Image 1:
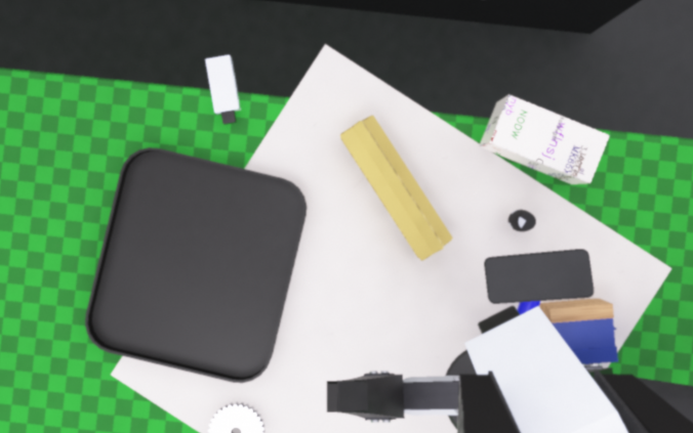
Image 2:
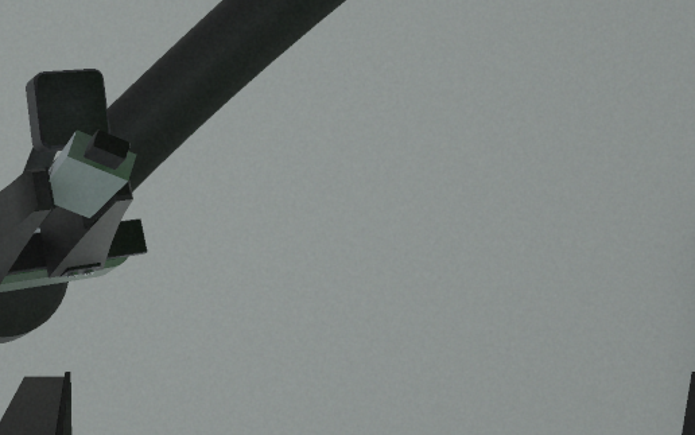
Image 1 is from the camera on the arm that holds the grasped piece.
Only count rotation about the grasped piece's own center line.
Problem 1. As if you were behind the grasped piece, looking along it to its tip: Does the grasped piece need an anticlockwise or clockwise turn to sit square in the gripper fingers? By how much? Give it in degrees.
29° clockwise
